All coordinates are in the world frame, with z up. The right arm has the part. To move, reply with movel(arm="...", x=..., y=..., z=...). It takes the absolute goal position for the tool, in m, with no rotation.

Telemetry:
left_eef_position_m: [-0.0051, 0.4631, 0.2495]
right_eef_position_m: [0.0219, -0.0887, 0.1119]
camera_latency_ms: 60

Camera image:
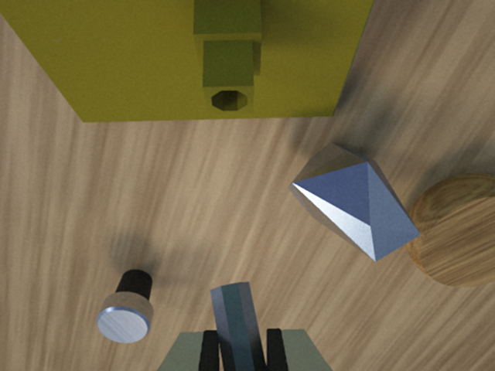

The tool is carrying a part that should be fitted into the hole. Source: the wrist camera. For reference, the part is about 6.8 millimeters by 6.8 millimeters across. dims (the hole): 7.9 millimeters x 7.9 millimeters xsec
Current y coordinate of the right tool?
-0.0887
